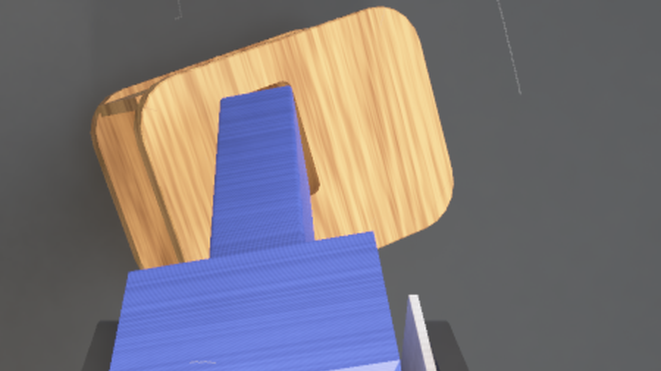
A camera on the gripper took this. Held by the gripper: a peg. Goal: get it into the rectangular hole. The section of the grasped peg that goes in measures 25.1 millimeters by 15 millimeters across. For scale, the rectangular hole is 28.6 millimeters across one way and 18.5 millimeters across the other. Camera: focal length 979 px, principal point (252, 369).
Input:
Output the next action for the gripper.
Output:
Tilt the peg's back end 24 degrees toward the top of the picture and 24 degrees away from the viewer, pivoting on its tip. Turn it 3 degrees anticlockwise, as seen from its back end. Move the peg 14 mm away from the viewer. Then push it straight in.
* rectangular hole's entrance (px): (273, 147)
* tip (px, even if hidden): (266, 146)
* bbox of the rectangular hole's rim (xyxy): [221, 78, 322, 216]
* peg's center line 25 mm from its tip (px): (267, 200)
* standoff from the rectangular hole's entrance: 29 mm
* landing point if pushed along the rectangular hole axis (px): (218, 148)
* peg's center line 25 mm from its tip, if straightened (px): (318, 144)
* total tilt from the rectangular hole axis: 33 degrees
